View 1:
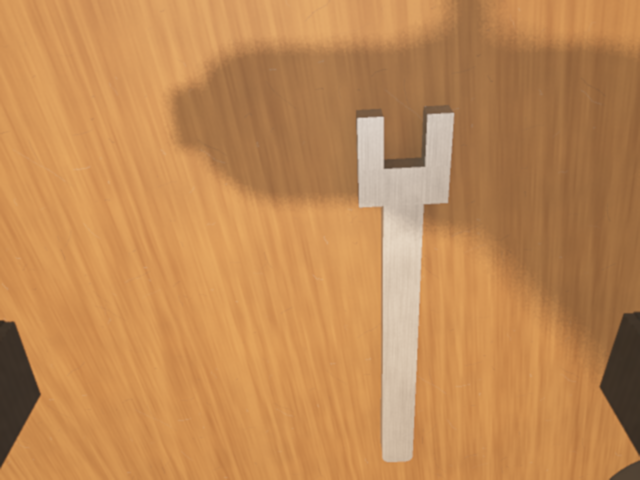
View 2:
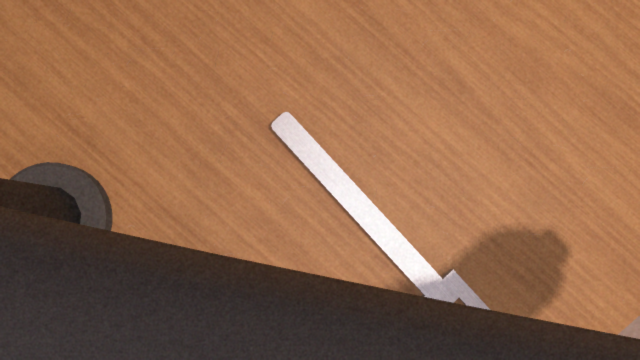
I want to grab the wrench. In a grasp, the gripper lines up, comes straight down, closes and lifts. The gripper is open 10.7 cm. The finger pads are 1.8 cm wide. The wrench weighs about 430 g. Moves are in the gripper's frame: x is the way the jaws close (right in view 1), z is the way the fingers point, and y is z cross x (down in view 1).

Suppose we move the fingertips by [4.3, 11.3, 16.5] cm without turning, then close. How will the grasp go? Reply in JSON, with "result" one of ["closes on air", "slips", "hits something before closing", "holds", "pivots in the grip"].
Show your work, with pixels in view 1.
Open fingertips: [299, 303] and [501, 300]
Their height above the table: 0.7 cm
Way in: clear.
The fingers overlap it by 0.4 cm from their tips.
Width at the pads: 1.9 cm
Once gripped, the pads press on it head-on.
Weight: about 430 g
Center of mass: [399, 299], 0.1 cm horizontally from the middle of where it's gripped
The pads can hold that.
Answer: {"result": "holds"}

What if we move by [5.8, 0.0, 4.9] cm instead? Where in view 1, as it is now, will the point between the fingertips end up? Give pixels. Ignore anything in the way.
[541, 220]

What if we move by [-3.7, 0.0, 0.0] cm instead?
[116, 357]

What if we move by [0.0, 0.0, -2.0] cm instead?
[321, 442]

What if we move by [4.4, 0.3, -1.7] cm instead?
[591, 434]
